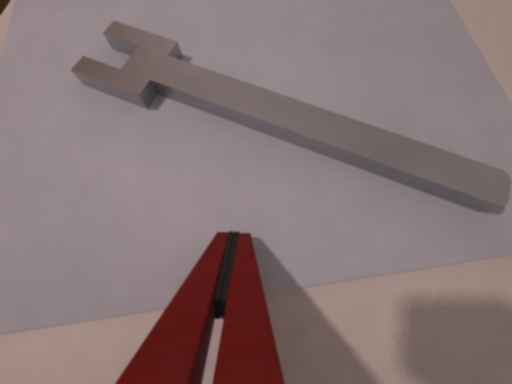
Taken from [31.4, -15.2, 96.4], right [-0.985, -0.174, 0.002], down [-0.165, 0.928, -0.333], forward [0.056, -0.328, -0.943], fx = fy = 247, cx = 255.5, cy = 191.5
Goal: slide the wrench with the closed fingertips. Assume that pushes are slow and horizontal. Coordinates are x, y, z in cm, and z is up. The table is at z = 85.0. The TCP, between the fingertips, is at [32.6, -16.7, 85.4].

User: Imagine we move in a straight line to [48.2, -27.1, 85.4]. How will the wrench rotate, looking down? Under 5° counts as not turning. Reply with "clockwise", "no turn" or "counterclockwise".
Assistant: no turn
